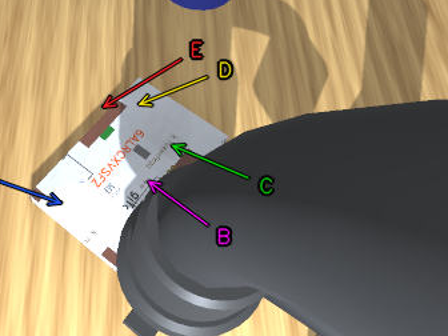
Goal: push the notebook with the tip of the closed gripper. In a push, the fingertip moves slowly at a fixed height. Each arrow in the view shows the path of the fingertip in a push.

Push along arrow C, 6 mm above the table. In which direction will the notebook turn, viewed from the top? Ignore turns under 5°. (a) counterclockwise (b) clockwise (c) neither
a
